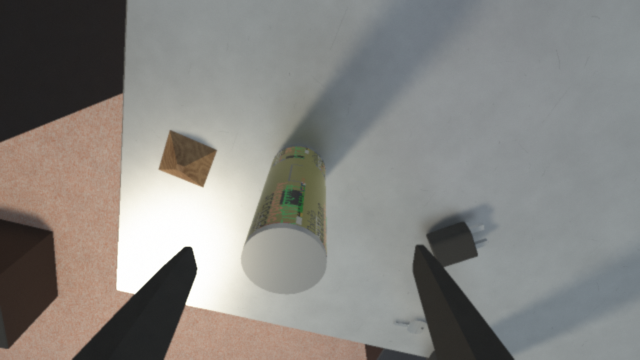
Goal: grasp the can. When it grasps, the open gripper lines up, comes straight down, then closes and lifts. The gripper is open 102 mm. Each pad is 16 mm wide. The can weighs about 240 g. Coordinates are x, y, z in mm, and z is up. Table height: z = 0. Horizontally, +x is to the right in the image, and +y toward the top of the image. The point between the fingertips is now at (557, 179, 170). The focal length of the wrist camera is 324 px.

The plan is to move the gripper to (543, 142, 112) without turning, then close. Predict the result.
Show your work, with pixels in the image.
Open fingertips: (213, 242) and (364, 241)
Their height above the table: 112 mm
Way in: clear.
The fingers overlap it by 22 mm from their tips.
Width at the pads: 52 mm
Once gripped, the pads press on it head-on.
Weight: about 240 g
Center of mass: (292, 205), 2 mm horizontally from the middle of where it's gripped
The pads can hold that.
Answer: It's held firmly, and lifts cleanly.
